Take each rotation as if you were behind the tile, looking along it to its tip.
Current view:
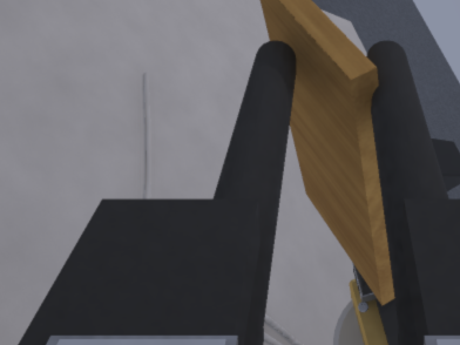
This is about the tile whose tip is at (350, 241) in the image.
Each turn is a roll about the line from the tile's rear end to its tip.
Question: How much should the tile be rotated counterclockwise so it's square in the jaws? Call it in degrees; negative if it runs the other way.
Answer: -29
